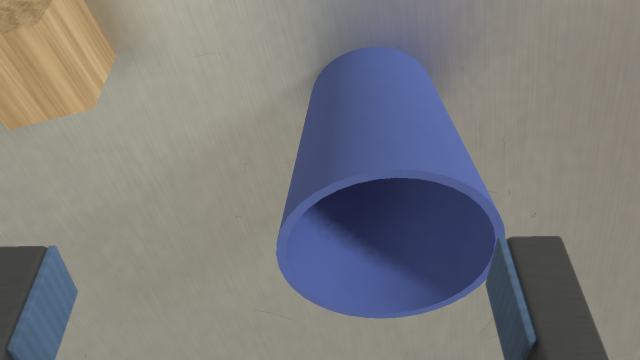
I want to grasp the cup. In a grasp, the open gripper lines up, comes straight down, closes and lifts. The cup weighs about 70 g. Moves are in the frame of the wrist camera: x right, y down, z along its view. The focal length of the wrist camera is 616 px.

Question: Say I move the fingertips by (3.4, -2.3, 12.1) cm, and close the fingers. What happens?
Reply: It's held firmly, and lifts cleanly.

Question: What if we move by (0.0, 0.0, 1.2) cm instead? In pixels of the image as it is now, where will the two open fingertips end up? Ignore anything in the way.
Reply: (88, 261) and (476, 254)

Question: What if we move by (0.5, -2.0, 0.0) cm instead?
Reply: (90, 172) and (513, 163)
